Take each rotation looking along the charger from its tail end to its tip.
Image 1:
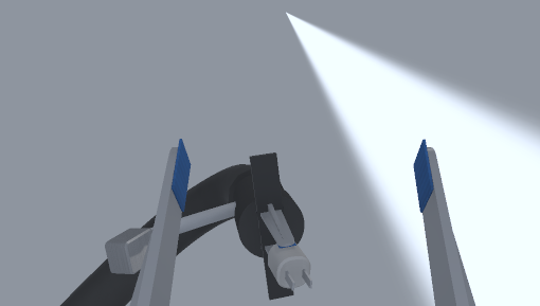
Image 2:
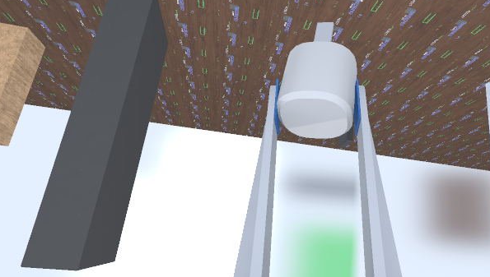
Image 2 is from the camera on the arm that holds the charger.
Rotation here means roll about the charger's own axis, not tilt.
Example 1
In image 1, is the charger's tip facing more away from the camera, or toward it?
toward
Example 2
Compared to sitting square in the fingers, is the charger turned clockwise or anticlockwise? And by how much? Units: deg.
anticlockwise, 9°
